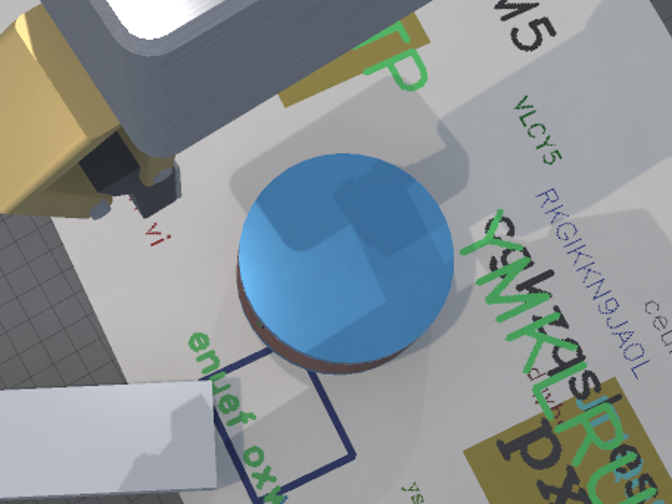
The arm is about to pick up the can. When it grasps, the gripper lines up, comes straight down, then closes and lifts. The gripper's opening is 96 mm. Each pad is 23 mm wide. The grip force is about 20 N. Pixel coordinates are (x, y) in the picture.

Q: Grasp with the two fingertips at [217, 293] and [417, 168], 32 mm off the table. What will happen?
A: It's held firmly, and lifts cleanly.
